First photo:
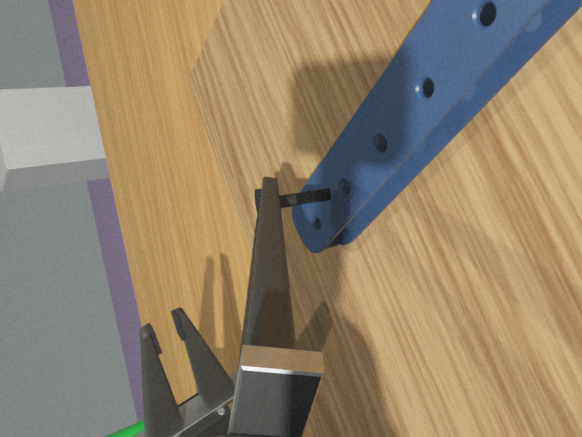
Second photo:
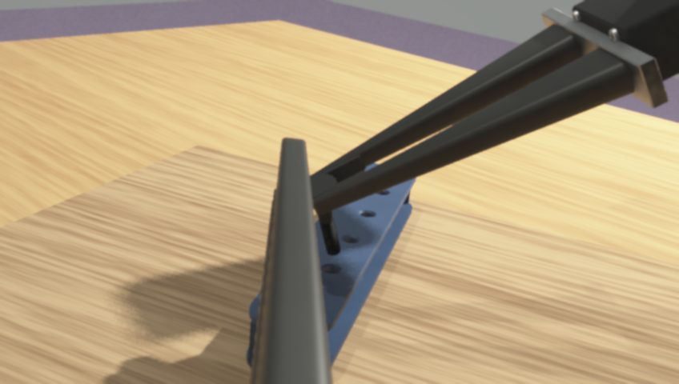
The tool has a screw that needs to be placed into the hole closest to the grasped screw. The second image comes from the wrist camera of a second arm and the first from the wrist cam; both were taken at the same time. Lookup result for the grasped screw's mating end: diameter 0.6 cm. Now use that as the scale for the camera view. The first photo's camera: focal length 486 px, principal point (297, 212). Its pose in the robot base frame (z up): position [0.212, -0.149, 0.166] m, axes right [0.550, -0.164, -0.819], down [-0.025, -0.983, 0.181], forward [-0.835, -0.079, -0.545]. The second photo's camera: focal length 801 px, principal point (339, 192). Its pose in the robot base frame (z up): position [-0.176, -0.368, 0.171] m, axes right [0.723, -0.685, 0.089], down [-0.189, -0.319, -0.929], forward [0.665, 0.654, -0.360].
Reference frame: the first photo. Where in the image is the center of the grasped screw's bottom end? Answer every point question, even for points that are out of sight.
(329, 194)
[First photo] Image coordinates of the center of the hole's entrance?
(344, 188)
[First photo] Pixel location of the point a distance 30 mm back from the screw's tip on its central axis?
(265, 204)
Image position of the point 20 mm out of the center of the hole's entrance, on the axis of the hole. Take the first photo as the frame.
(309, 195)
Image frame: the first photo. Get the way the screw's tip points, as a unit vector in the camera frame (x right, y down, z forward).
[0.96, -0.16, 0.22]
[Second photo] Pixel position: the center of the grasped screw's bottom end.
(333, 251)
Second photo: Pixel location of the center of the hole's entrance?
(331, 268)
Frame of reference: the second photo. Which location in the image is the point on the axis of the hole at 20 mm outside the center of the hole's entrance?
(335, 224)
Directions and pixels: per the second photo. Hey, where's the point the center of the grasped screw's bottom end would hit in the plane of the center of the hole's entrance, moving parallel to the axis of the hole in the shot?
(332, 270)
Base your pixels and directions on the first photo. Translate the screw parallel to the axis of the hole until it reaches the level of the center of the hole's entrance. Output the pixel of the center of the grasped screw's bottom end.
(343, 191)
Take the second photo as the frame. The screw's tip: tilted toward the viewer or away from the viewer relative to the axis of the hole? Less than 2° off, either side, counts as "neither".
away
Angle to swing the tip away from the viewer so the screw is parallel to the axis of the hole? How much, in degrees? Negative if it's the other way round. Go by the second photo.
-14
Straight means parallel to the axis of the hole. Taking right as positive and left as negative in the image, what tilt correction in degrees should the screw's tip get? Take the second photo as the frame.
-15°
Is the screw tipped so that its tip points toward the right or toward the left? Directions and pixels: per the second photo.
Its tip points toward the right.
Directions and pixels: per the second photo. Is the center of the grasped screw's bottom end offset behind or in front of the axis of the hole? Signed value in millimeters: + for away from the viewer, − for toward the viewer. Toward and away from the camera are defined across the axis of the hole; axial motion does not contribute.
-1
